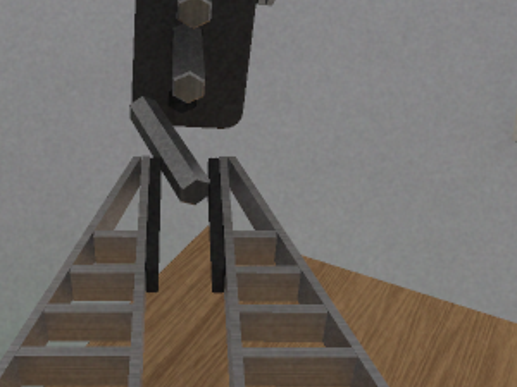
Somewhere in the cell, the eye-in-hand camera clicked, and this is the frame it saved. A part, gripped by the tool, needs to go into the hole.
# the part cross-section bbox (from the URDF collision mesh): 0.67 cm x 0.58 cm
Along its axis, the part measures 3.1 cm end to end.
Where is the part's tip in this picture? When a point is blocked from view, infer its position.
[142, 108]
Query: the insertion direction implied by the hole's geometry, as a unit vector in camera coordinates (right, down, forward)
[0.00, -0.47, 0.88]
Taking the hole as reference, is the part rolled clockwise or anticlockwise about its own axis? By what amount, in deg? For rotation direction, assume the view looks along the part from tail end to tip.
3.3° anticlockwise
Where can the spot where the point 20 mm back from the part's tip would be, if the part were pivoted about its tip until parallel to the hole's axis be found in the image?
[137, 159]
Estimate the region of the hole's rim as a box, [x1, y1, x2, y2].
[167, 85, 196, 112]
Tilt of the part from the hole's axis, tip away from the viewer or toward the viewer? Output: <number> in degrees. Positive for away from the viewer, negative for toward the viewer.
-1.6
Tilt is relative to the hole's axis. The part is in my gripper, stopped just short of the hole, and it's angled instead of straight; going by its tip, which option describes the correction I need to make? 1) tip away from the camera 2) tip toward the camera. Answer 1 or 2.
1
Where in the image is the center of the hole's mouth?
[182, 99]
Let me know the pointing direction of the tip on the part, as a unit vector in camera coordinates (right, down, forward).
[-0.36, -0.48, 0.80]
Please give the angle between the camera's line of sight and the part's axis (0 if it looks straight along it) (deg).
36.2
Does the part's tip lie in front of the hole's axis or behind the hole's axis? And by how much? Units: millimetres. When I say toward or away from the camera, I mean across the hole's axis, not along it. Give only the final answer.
1.2 mm behind
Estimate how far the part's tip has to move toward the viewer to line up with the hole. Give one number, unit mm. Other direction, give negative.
1.2
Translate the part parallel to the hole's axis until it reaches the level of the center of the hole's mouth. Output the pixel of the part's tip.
[142, 103]
